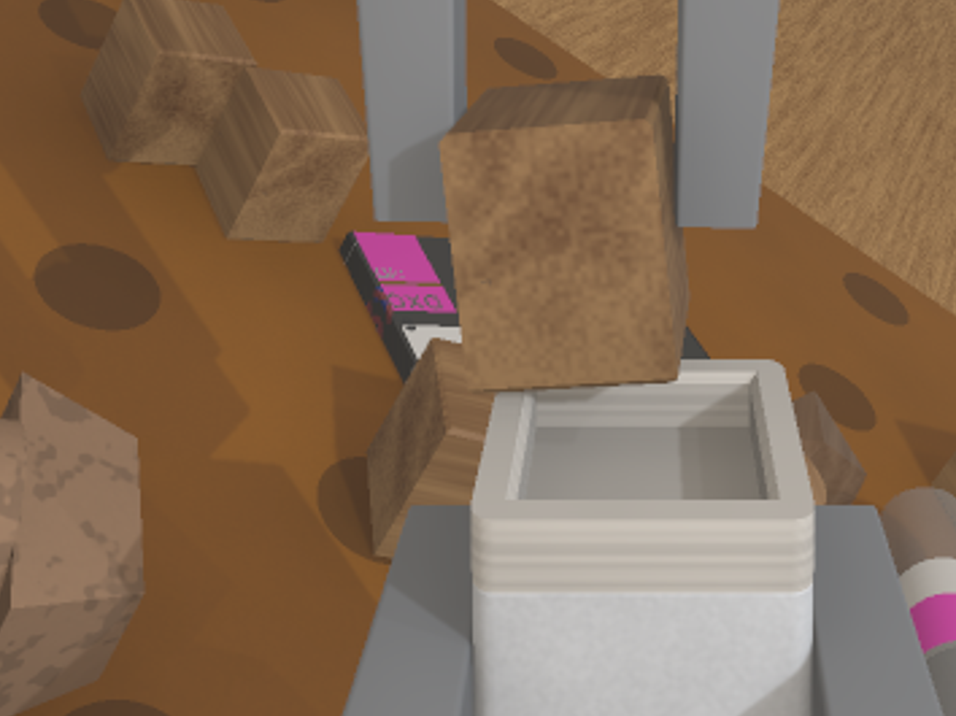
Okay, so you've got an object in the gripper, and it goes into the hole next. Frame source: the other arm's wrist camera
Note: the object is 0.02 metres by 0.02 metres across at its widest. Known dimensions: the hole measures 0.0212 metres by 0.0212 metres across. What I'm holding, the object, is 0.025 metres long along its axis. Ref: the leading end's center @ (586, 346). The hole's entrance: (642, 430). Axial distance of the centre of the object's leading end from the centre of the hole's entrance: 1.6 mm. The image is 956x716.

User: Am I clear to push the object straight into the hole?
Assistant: Not yet. Tilt the object's tail end 6° right and 2° to the near side, pivoting on its leading end. Twist it 5° counterclockwise, as seen from its tail end. Move the object 5 mm right and 14 mm to the near side. Then push it straight in.
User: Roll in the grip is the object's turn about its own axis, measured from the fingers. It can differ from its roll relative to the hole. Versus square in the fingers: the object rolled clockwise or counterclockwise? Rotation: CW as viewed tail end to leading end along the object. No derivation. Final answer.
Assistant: clockwise
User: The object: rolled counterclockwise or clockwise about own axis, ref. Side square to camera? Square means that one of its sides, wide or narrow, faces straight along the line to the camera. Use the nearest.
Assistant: clockwise
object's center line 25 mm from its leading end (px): (560, 104)
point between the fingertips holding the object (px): (567, 205)
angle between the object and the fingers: 9°
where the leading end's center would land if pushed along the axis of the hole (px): (586, 362)
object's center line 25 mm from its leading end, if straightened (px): (585, 106)
